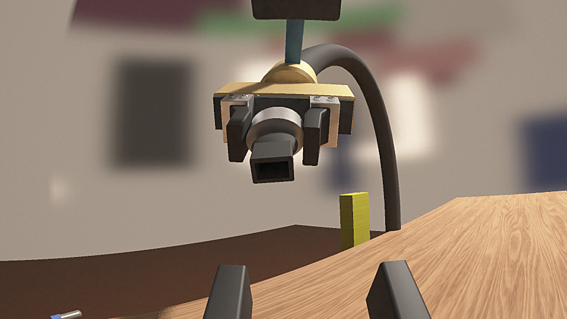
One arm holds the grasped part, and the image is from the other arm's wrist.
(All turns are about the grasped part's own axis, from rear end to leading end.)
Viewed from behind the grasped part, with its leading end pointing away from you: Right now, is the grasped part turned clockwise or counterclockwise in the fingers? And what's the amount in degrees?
clockwise, 6°
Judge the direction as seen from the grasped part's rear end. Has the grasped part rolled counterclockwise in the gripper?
no
